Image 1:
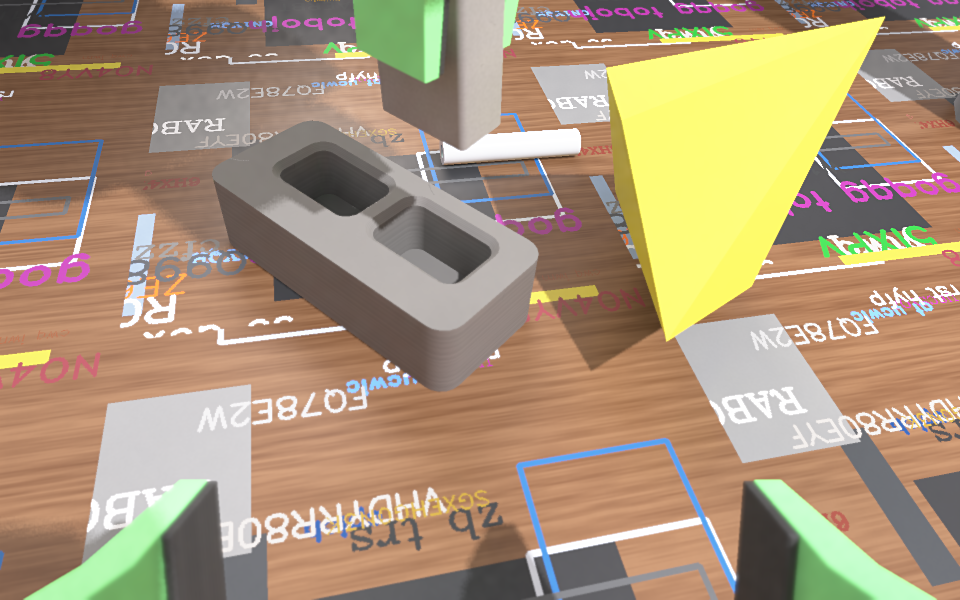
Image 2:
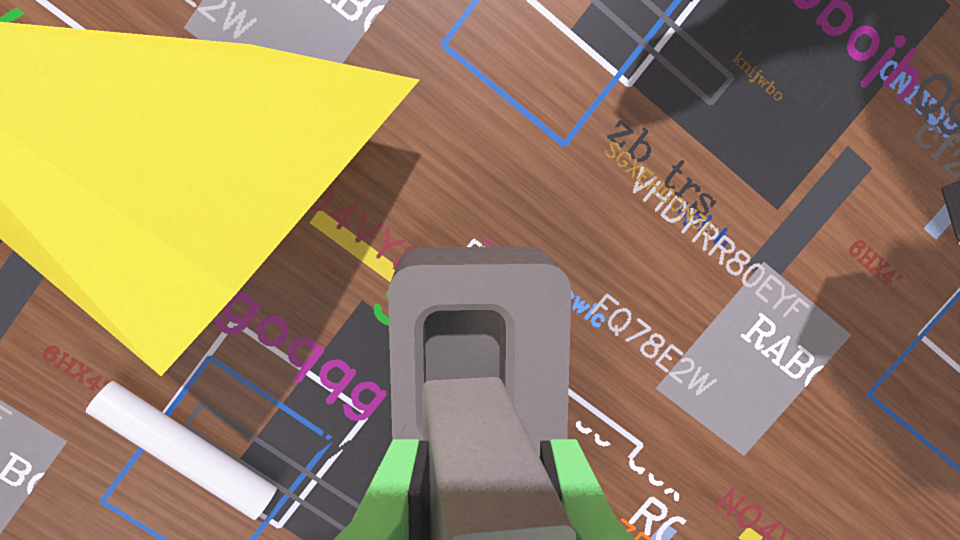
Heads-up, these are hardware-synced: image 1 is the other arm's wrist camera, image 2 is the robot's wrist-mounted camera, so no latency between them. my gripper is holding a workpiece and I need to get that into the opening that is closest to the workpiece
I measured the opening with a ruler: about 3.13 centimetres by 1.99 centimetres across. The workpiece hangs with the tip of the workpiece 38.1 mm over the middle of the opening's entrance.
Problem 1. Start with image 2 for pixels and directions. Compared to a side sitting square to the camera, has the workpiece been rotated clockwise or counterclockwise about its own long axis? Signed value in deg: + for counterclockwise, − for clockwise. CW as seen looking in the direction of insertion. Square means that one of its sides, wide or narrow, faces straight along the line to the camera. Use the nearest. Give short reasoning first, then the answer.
Across its tip, its midline runs from (423, 448) to (502, 443)
Square to the camera, that would run from (424, 457) to (501, 434)
So it's rolled about 13° clockwise
=> -13
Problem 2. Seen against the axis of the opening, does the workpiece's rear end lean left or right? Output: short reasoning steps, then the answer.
Tip at (463, 445)
20 mm back along its center line: (478, 505)
If it were straight, that would be at (467, 505)
The difference has a component of 11.6 px right
At about 6.53 px/mm, that's 11.6 / 6.53 = 1.8 mm
Its rear end leans asin(1.8 / 20) = 5° that way, so its tip points left
=> Right
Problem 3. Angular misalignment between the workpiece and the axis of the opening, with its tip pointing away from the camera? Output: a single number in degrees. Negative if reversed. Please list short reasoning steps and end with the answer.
Tip at (463, 445)
20 mm back along its center line: (478, 505)
If it were straight, that would be at (467, 505)
The difference has a component of 1.1 px away from the camera
At about 5.93 px/mm, that's 1.1 / 5.93 = 0.2 mm
Its rear end leans asin(0.2 / 20) = 1° that way, so its tip points toward the camera
=> -1
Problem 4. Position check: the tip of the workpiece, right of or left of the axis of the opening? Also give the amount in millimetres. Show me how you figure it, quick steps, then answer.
Tip at (463, 445), opening at (465, 375)
Gap along the axis ≈ 38.1 mm
Pushed straight in, it lands at (458, 373)
Its miss has a component of 6.4 px left
Scale that way ≈ 4.17 px/mm
Offset = 6.4 / 4.17 = 1.5 mm
=> Left, 1.5 mm
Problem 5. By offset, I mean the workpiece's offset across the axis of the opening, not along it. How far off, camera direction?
0.7 mm too close to the camera.
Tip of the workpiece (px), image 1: (441, 115)
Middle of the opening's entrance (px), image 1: (432, 237)
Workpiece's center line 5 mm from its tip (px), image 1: (440, 97)
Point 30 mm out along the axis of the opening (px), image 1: (434, 145)
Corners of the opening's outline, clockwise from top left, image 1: (366, 228), (414, 196), (498, 245), (451, 283)
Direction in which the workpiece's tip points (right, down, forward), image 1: [-0.01, 0.63, 0.77]
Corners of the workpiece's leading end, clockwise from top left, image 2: (421, 380), (503, 376), (502, 507), (424, 514)
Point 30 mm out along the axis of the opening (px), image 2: (470, 429)
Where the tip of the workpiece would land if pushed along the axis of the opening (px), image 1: (437, 235)
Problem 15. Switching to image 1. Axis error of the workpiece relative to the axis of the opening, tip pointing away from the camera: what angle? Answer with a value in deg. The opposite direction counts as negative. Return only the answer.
4
